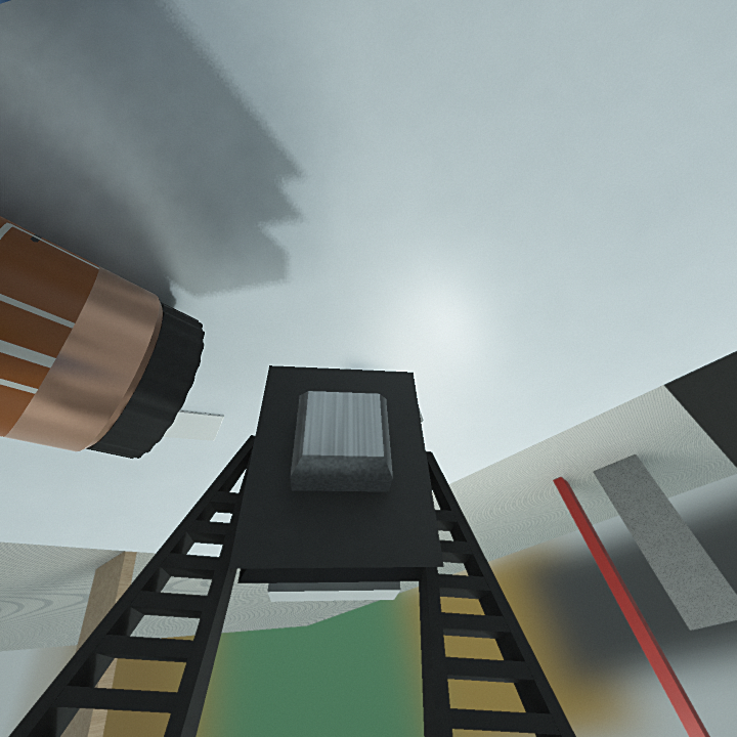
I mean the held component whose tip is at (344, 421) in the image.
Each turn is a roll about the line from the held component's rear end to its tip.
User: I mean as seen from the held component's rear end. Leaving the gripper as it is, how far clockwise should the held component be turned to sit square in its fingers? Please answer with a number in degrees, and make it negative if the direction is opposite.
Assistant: -4.4

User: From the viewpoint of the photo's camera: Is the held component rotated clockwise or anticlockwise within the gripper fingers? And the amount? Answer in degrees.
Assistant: Anticlockwise, 4.4°

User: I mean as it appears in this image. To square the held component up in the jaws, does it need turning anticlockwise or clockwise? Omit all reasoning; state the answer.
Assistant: Clockwise

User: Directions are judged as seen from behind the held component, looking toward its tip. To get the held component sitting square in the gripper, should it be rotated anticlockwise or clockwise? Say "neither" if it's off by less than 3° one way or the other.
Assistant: Anticlockwise
